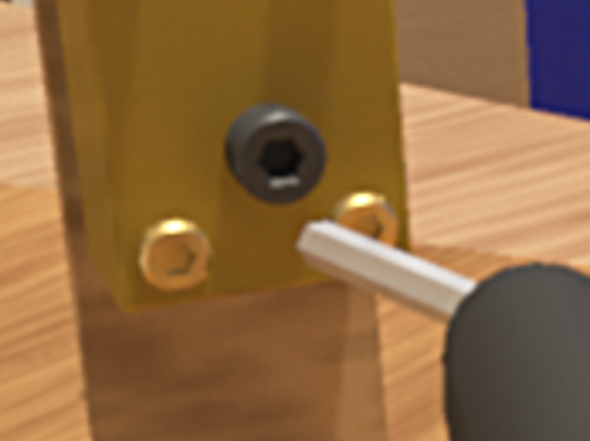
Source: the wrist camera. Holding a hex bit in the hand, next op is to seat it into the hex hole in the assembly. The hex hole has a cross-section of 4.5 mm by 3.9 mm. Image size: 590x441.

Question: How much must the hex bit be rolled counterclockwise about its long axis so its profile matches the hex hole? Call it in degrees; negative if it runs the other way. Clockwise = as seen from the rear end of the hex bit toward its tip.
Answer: 3
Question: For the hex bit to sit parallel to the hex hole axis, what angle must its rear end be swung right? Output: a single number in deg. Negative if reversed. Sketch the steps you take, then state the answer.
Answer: Tip at (316, 242)
10 mm back along its center line: (378, 269)
If it were straight, that would be at (349, 275)
The difference has a component of 29.9 px right
At about 12.38 px/mm, that's 29.9 / 12.38 = 2.4 mm
Its rear end leans asin(2.4 / 10) = 14° that way, so its tip points left
So: -14
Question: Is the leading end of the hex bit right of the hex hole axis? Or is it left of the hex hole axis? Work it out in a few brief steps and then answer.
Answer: Tip at (316, 242), hex hole at (282, 160)
Gap along the axis ≈ 28.2 mm
Pushed straight in, it lands at (240, 168)
Its miss has a component of 42.5 px left
Scale that way ≈ 10.29 px/mm
Offset = 42.5 / 10.29 = 4.1 mm
So: Left
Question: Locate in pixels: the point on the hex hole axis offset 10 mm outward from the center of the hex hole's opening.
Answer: (308, 184)
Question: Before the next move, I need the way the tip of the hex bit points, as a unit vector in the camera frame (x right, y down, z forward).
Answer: [-0.57, -0.25, 0.78]
